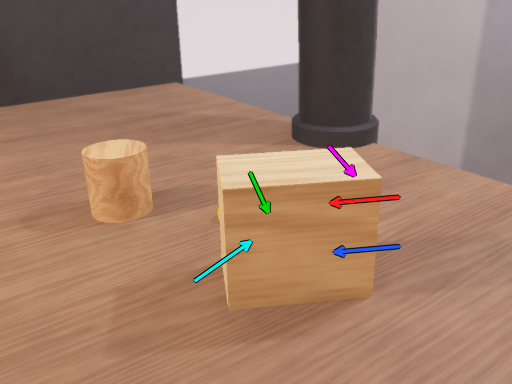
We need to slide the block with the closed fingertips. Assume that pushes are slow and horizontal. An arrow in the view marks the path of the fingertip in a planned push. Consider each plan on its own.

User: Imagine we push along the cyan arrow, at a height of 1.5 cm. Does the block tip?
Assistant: No

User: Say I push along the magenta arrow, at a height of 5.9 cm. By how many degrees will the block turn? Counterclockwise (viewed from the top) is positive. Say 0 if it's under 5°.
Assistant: -31

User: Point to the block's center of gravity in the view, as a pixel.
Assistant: (292, 225)
